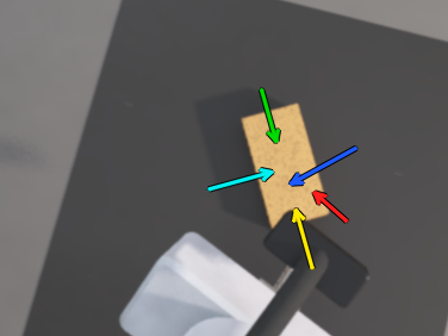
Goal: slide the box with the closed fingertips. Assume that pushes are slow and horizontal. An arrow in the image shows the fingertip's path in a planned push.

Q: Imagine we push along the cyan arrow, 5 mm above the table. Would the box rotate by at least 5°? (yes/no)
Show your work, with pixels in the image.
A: The push goes from [209, 189] to [271, 172].
In the image, it goes mostly right.
The center of mass is at [284, 167].
The push's line passes through the center of mass.
Pushing right, through the center of mass, slides it with almost no turn.
Answer: no
